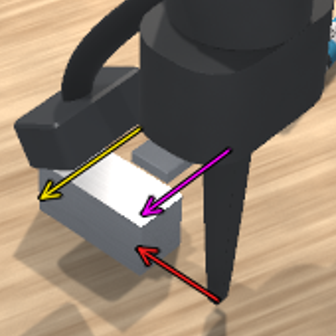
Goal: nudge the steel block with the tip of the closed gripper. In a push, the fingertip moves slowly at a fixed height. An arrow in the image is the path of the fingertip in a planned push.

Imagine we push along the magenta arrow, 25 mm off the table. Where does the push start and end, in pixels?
From (228, 150) to (143, 213)

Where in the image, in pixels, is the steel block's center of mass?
(109, 202)

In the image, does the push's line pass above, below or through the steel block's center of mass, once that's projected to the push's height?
Below it

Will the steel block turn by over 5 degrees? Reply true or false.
true
